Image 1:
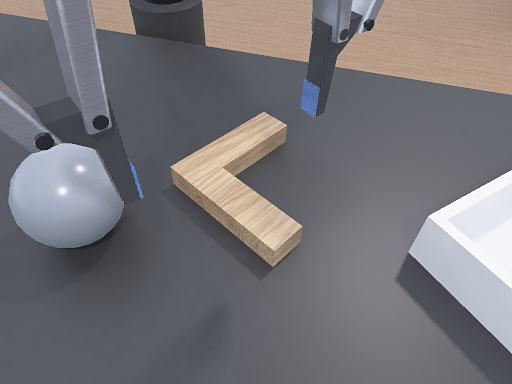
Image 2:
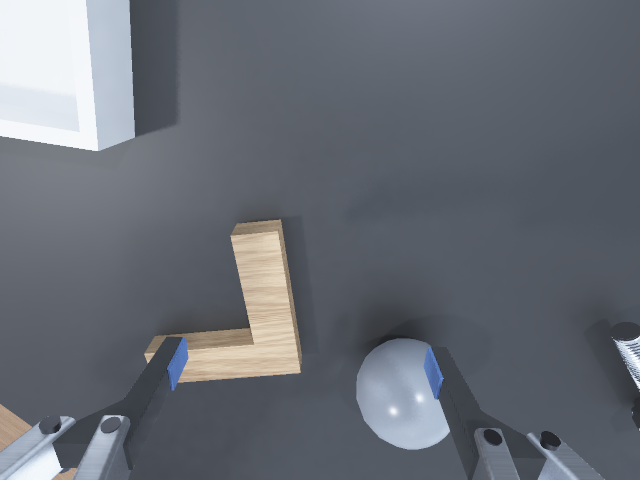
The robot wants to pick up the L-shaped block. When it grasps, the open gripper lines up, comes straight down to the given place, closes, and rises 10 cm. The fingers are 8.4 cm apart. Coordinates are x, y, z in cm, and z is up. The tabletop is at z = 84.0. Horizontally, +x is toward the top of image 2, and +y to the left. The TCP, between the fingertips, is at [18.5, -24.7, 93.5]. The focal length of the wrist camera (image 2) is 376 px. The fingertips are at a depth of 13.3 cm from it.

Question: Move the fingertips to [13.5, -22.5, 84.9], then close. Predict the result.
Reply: It's held firmly, and lifts cleanly.

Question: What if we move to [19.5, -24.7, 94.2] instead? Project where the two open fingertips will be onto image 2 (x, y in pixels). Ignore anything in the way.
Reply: [176, 339] and [434, 349]

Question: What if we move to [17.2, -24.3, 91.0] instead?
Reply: [202, 334] and [398, 341]

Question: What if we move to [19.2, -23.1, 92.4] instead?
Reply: [151, 313] and [377, 322]

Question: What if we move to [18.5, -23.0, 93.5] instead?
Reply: [139, 347] and [378, 356]
